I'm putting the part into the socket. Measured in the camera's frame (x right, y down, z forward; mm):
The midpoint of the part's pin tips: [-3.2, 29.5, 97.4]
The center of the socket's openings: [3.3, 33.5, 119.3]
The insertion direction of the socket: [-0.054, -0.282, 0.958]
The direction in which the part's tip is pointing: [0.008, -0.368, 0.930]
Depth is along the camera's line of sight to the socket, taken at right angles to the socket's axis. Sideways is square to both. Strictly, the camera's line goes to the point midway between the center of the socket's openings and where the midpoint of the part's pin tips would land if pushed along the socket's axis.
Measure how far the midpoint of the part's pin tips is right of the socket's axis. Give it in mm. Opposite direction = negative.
-6.6
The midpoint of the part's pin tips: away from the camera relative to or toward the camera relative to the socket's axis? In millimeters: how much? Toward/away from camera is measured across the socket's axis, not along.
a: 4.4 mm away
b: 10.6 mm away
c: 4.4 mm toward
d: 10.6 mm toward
d
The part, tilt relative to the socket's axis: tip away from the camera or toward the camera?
Toward
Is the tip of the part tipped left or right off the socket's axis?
Right
